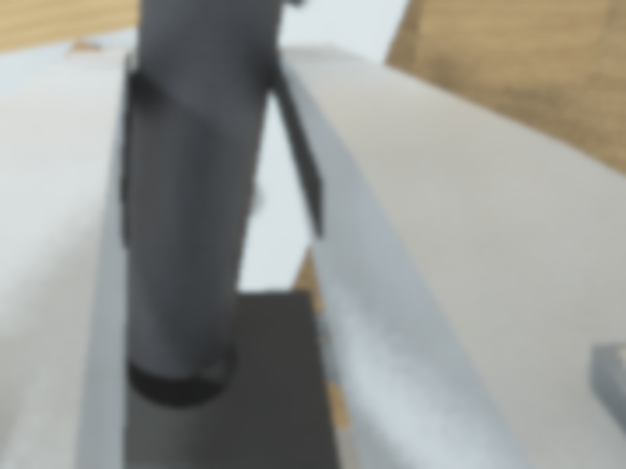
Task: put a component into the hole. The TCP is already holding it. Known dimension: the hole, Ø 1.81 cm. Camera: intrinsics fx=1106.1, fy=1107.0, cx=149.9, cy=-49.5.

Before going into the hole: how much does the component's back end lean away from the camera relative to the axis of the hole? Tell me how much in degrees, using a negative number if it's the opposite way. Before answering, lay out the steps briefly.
Leading end at [172, 327]
50 mm back along its center line: [203, 67]
If it were straight, that would be at [162, 74]
The difference has a component of 7.6 px away from the camera
At about 5.1 px/mm, that's 7.6 / 5.1 = 1.5 mm
Its back end leans asin(1.5 / 50) = 2° that way, so its leading end points toward the camera
Final answer: 2
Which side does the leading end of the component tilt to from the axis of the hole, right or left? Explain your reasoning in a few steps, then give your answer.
Leading end at [172, 327]
50 mm back along its center line: [203, 67]
If it were straight, that would be at [162, 74]
The difference has a component of 41.4 px right
At about 7.86 px/mm, that's 41.4 / 7.86 = 5.3 mm
Its back end leans asin(5.3 / 50) = 6° that way, so its leading end points left
Final answer: Left
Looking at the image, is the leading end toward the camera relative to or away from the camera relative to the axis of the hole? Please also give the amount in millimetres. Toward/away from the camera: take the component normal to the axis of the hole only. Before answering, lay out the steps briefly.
Leading end at [172, 327], hole at [179, 357]
Gap along the axis ≈ 8.1 mm
Pushed straight in, it lands at [173, 360]
Its miss has a component of 3.3 px toward the camera
Scale that way ≈ 5.54 px/mm
Offset = 3.3 / 5.54 = 0.6 mm
Final answer: Toward, 0.6 mm
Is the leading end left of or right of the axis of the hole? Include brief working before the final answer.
Leading end at [172, 327], hole at [179, 357]
Gap along the axis ≈ 8.1 mm
Pushed straight in, it lands at [173, 360]
Its miss has a component of 5.5 px left
Scale that way ≈ 6.4 px/mm
Offset = 5.5 / 6.4 = 0.9 mm
Final answer: Left
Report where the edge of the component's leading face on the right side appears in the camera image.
[231, 329]
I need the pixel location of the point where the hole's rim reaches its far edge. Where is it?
[177, 309]
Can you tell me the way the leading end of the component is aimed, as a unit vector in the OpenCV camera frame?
[-0.07, 0.84, 0.53]
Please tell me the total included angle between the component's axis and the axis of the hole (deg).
6 degrees
